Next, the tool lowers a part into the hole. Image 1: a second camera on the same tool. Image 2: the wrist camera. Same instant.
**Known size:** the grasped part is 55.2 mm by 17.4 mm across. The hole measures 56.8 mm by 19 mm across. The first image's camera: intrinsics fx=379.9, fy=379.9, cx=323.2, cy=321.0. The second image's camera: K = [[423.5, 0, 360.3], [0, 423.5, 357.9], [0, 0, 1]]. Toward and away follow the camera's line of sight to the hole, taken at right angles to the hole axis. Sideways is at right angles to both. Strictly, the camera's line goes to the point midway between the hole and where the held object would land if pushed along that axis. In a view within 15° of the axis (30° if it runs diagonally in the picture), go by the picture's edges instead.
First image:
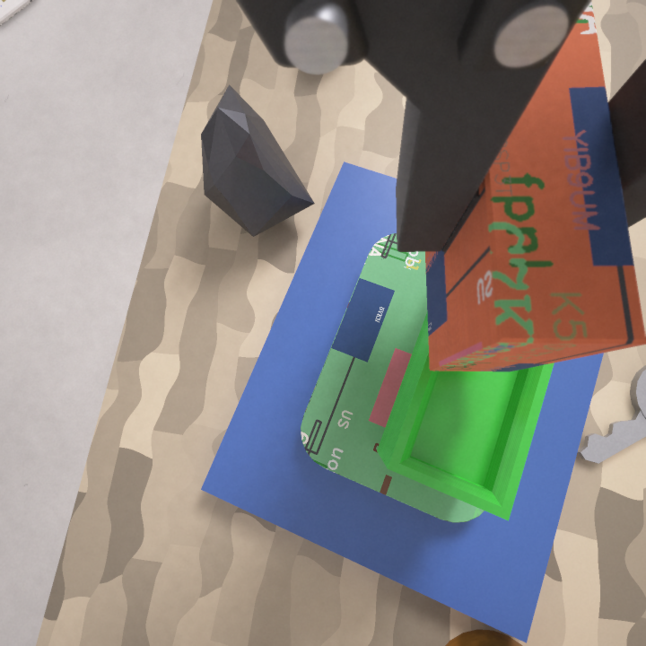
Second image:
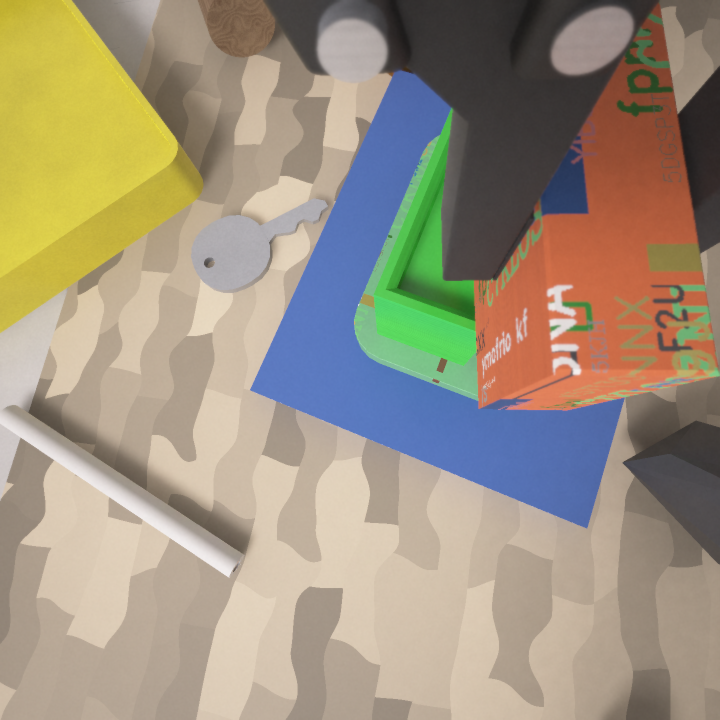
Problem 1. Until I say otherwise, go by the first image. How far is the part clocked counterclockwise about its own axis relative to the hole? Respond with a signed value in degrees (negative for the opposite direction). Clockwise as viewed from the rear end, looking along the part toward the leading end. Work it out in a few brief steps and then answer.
Across its leading end, its midline runs from (426, 256) to (496, 256)
Matched to the hole, that would run from (428, 245) to (495, 267)
So it's rolled about 21° counterclockwise
=> 21
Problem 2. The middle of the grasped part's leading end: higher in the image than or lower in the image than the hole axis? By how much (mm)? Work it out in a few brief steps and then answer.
Leading end at (461, 256), hole at (491, 356)
Gap along the axis ≈ 2.7 mm
Pushed straight in, it lands at (458, 260)
Its miss has a component of 96.7 px up in the image
Scale that way ≈ 4.05 px/mm
Offset = 96.7 / 4.05 = 23.9 mm
=> 23.9 mm higher
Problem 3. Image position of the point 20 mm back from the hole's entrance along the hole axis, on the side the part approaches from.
(531, 342)
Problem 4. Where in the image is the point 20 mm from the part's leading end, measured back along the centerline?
(492, 216)
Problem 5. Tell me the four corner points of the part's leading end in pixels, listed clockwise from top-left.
(423, 157), (488, 155), (505, 369), (431, 368)
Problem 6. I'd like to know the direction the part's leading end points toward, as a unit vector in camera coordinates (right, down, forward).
[0.06, 0.21, 0.98]
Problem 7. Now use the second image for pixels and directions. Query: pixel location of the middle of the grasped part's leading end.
(514, 281)
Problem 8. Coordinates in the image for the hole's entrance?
(478, 191)
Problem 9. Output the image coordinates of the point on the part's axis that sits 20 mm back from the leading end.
(548, 236)
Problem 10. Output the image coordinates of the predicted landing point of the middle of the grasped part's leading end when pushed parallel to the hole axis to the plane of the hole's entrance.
(510, 286)
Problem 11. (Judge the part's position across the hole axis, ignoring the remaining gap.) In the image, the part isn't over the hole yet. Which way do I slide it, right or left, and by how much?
Left, 16.1 mm
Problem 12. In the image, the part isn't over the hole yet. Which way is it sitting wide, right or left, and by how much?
Right, 16.1 mm
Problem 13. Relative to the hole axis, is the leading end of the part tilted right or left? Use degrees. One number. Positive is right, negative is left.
0
